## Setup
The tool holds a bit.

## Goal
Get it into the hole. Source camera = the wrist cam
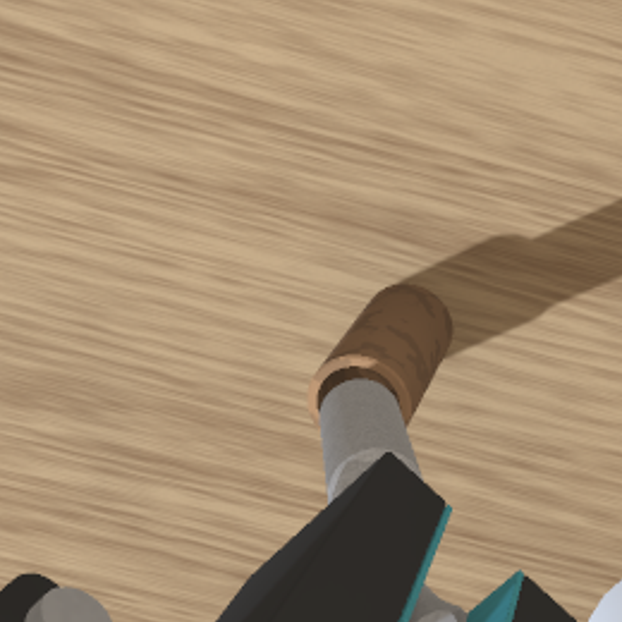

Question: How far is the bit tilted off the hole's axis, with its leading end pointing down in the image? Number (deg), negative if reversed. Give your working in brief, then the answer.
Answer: Leading end at (359, 415)
20 mm back along its center line: (367, 453)
If it were straight, that would be at (324, 472)
The difference has a component of 16.8 px up in the image
At about 6.67 px/mm, that's 16.8 / 6.67 = 2.5 mm
Its back end leans asin(2.5 / 20) = 7° that way, so its leading end points down in the image
Answer: 7
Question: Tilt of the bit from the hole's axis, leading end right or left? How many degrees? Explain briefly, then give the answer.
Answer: Leading end at (359, 415)
20 mm back along its center line: (367, 453)
If it were straight, that would be at (324, 472)
The difference has a component of 43.3 px right
At about 7.27 px/mm, that's 43.3 / 7.27 = 6.0 mm
Its back end leans asin(6.0 / 20) = 17° that way, so its leading end points left
Answer: Left, 17°
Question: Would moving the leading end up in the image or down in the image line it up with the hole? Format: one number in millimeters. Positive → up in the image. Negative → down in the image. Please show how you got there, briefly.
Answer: Leading end at (359, 415), hole at (358, 405)
Gap along the axis ≈ 1.7 mm
Pushed straight in, it lands at (362, 411)
Its miss has a component of 5.8 px down in the image
Scale that way ≈ 6.11 px/mm
Offset = 5.8 / 6.11 = 0.9 mm
Answer: 0.9
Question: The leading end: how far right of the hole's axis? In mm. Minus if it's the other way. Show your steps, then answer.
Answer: Leading end at (359, 415), hole at (358, 405)
Gap along the axis ≈ 1.7 mm
Pushed straight in, it lands at (362, 411)
Its miss has a component of 3.3 px right
Scale that way ≈ 6.56 px/mm
Offset = 3.3 / 6.56 = 0.5 mm
Answer: 0.5
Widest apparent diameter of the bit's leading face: 64 px
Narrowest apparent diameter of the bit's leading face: 60 px
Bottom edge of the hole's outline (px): (362, 443)
